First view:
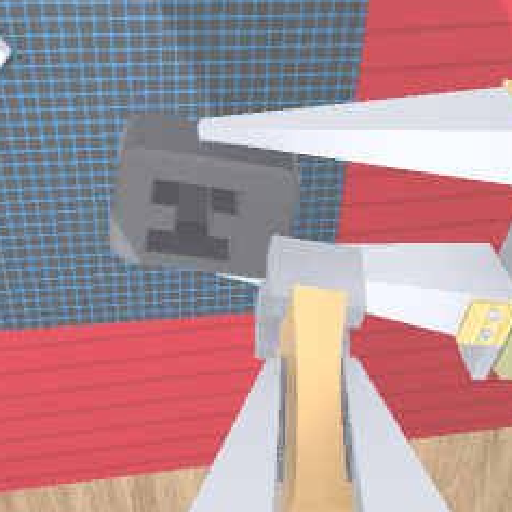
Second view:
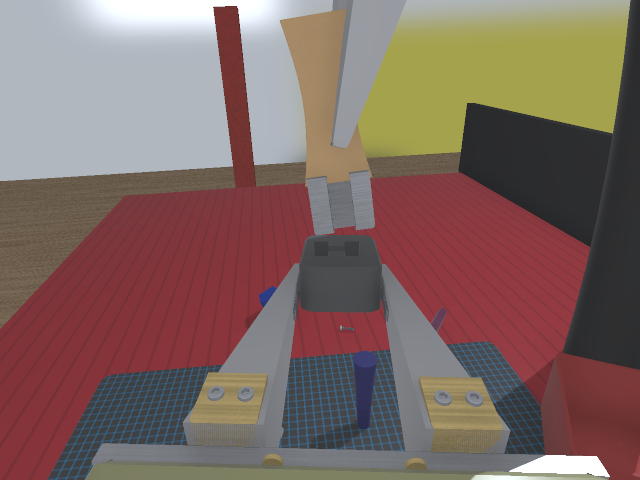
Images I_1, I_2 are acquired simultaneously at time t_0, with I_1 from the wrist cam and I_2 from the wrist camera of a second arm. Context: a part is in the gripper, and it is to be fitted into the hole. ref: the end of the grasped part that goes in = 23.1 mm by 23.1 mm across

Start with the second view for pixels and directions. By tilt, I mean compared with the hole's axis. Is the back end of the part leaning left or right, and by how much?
Left, 8°
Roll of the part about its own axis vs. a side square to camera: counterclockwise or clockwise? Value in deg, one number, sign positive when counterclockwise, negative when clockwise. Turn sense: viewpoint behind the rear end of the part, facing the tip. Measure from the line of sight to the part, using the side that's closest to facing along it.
0
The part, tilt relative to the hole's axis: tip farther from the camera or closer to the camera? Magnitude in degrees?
closer, 2°
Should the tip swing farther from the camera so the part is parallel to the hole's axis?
yes
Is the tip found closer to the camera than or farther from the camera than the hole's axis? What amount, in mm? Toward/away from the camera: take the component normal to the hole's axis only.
closer, 30.5 mm
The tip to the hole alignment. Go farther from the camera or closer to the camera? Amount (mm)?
farther, 30.5 mm
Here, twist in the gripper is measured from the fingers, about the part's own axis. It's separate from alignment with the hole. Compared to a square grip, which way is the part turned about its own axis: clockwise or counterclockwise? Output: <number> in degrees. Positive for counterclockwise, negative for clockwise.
-12
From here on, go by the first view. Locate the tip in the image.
[307, 272]
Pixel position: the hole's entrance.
[192, 223]
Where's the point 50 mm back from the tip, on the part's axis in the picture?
[310, 430]
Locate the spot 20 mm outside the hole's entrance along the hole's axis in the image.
[190, 266]
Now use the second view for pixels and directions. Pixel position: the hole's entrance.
[336, 247]
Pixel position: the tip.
[344, 224]
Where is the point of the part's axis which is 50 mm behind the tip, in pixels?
[327, 95]
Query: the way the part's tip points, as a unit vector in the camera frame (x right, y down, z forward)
[0.14, 0.95, 0.27]
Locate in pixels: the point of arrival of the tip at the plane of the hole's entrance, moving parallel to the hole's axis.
[343, 270]
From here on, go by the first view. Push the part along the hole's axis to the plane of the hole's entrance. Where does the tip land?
[302, 229]
